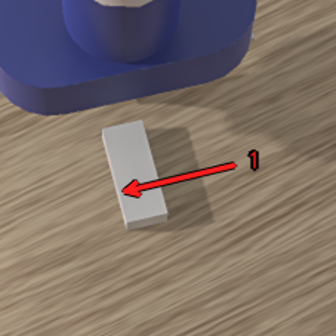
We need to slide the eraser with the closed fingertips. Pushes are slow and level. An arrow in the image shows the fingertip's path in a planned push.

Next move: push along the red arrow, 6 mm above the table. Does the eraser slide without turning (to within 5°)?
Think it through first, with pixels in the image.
The push goes from (233, 165) to (125, 191).
In the image, it goes mostly left.
The center of mass is at (134, 174).
The push's line passes below the center of mass.
Pushing left, below the center of mass, turns it clockwise.
Answer: No
